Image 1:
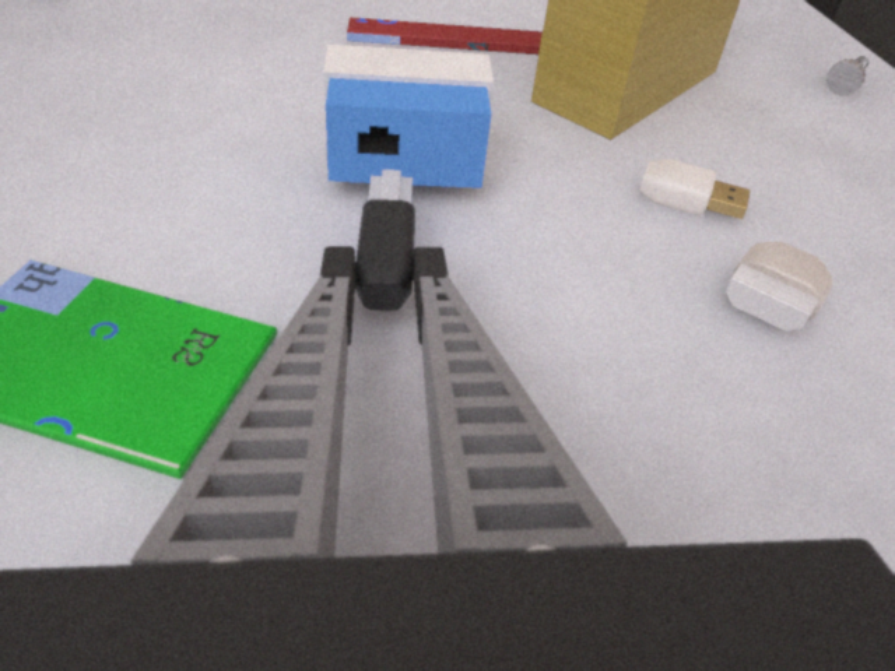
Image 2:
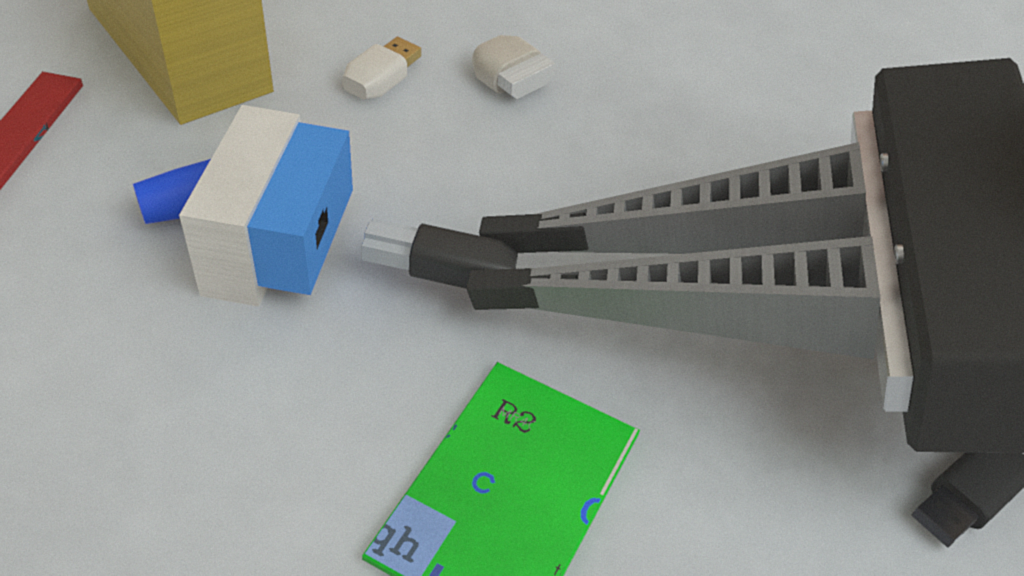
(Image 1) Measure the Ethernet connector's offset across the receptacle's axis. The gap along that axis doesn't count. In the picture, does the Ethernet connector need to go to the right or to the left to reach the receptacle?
It needs to go to the left.
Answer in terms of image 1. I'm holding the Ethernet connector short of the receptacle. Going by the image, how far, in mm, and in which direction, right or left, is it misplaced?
4.2 mm, right
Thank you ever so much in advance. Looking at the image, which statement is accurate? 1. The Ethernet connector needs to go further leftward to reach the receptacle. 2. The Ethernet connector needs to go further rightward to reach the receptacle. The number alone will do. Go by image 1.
1
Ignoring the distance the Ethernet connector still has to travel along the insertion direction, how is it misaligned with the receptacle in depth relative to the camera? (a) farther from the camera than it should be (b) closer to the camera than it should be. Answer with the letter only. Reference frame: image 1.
a
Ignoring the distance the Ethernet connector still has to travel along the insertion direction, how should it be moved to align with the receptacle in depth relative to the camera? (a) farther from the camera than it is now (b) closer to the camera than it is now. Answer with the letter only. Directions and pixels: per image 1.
b
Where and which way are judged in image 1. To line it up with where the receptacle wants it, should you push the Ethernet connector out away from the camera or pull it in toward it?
Pull in
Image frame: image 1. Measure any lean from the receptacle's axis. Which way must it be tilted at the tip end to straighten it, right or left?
left
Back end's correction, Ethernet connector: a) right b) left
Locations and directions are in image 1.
a
